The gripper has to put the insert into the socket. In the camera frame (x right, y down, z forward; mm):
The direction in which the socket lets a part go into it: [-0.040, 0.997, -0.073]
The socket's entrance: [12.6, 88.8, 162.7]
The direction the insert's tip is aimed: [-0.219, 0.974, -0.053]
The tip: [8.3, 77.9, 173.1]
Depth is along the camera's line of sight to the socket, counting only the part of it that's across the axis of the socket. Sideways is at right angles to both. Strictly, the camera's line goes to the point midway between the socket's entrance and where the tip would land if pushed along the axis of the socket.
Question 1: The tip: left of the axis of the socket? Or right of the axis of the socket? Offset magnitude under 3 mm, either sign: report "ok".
Left
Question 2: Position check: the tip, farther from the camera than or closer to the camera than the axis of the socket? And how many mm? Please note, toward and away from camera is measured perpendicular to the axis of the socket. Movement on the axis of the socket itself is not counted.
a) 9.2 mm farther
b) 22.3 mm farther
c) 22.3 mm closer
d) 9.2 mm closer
a
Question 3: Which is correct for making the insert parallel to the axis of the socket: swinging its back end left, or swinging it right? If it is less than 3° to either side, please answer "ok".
Left
